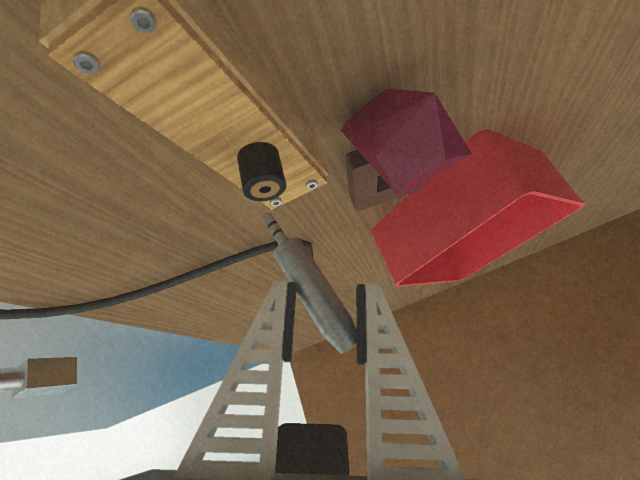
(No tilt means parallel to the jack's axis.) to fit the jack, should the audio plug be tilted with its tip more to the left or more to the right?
right
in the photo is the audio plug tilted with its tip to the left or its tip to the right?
left
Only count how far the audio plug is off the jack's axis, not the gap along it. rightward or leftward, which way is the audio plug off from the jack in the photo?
leftward
